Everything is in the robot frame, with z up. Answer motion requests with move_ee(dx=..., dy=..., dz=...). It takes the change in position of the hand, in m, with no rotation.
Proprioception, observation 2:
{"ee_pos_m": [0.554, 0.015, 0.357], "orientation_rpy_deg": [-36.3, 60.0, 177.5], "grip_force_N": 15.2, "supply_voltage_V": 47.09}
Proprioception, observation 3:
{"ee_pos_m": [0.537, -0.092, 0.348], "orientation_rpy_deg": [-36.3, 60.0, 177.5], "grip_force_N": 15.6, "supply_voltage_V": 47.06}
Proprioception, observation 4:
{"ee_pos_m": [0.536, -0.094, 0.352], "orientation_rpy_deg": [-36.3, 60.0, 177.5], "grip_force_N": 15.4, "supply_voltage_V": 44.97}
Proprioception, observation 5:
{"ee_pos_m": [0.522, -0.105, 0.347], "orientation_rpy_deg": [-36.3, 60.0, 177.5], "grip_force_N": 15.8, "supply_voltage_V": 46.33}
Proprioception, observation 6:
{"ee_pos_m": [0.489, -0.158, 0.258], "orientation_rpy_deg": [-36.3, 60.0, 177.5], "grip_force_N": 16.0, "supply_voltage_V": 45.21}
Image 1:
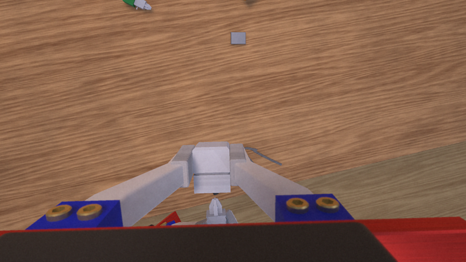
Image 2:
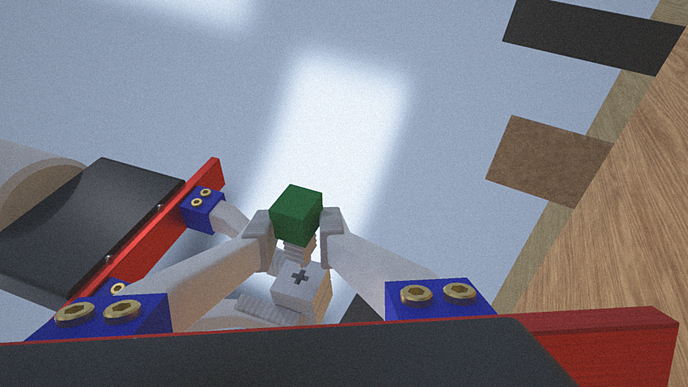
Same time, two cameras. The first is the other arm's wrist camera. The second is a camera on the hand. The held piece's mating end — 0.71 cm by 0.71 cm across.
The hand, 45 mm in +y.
move_ee(dx=0.000, dy=0.045, dz=0.000)
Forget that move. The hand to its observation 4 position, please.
move_ee(dx=0.047, dy=0.064, dz=0.094)
